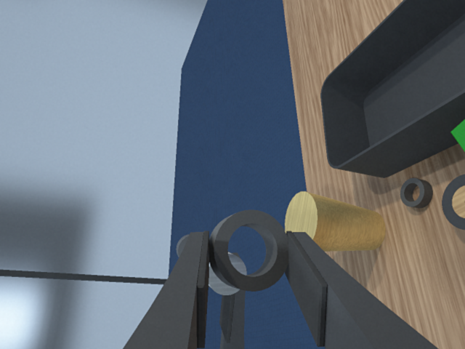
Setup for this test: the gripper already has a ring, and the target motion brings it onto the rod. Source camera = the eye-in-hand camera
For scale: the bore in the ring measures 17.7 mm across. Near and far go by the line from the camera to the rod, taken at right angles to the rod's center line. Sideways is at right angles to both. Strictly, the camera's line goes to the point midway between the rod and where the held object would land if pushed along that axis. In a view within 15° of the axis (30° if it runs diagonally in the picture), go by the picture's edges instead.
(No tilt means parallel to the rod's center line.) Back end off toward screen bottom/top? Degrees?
Toward screen top, 7.0°
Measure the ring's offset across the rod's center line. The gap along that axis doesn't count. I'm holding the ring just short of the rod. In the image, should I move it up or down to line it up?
down
